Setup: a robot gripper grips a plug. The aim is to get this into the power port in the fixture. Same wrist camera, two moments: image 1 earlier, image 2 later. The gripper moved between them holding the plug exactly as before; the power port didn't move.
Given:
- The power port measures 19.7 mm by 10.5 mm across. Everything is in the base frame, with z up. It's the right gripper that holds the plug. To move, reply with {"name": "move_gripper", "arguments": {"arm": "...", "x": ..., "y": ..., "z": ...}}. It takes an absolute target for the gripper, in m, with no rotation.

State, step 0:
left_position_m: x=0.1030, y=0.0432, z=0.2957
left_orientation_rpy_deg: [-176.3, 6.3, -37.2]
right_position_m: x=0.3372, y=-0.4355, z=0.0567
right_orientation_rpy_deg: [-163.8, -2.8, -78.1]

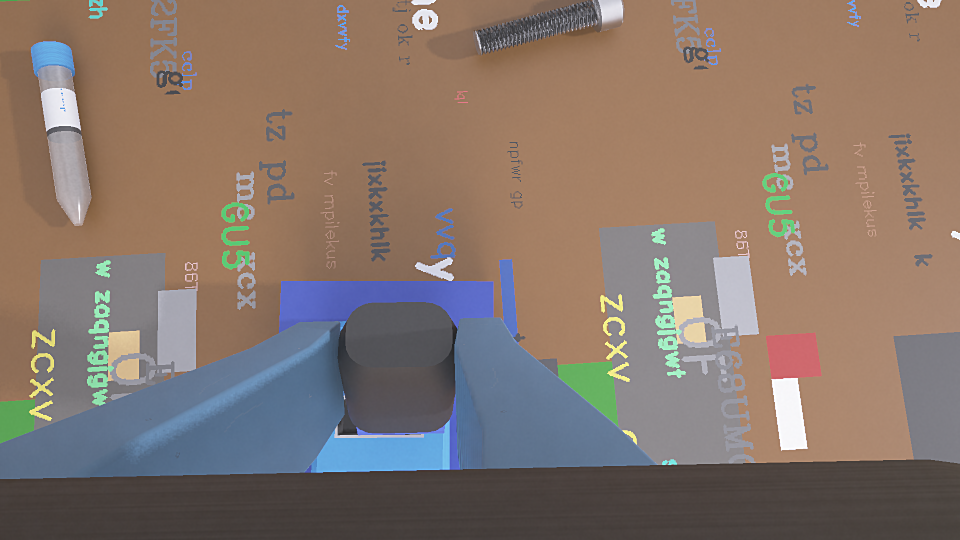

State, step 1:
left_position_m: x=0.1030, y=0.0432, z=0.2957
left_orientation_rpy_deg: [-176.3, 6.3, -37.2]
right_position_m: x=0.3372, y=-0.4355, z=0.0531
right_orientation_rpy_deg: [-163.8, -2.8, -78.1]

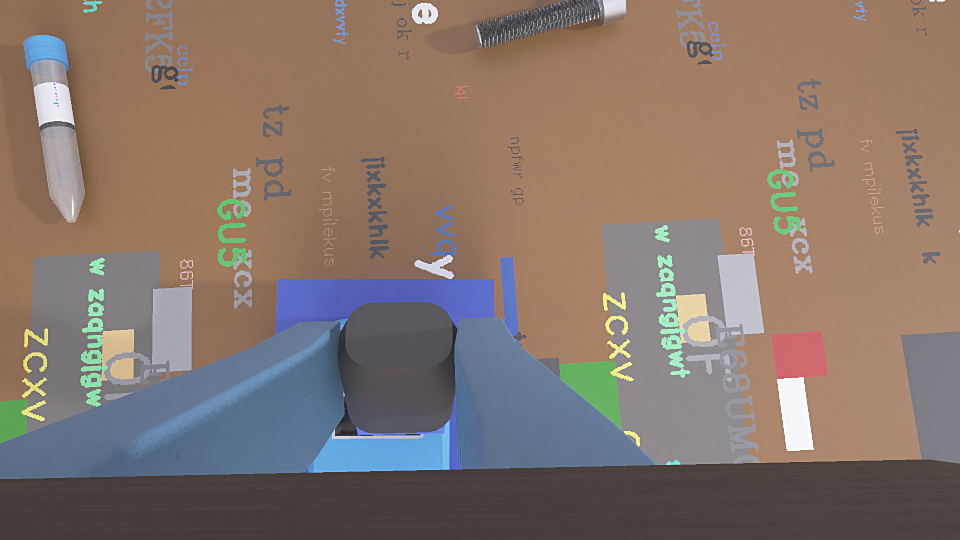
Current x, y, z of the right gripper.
x=0.3372, y=-0.4355, z=0.0531
